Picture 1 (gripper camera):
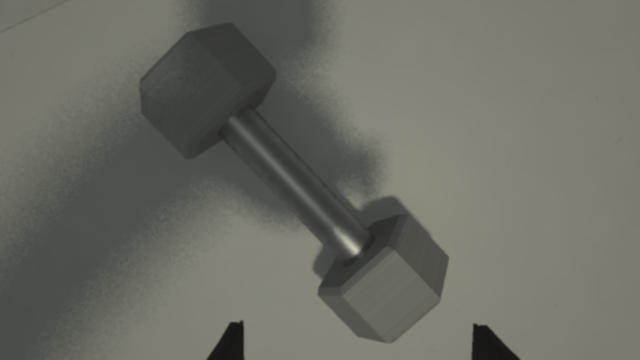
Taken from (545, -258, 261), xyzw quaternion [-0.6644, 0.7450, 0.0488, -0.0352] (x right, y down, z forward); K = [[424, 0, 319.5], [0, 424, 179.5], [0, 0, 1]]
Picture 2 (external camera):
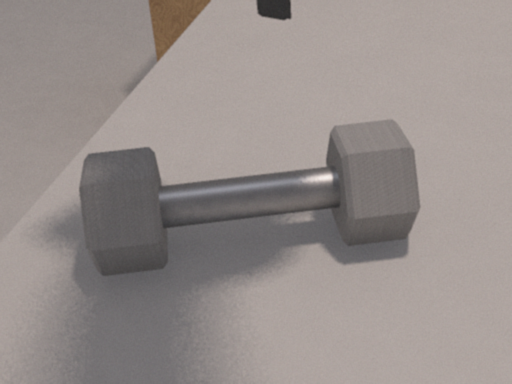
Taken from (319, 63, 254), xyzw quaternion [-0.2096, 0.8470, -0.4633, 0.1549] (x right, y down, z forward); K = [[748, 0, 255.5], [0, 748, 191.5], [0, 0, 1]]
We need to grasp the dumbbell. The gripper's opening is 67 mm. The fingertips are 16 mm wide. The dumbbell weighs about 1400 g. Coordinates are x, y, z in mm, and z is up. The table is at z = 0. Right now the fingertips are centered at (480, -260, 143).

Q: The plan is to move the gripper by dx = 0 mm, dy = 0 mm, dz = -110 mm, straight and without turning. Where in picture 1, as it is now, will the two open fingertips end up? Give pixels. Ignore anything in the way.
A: (281, 245) and (403, 246)

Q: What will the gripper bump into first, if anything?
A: The dumbbell
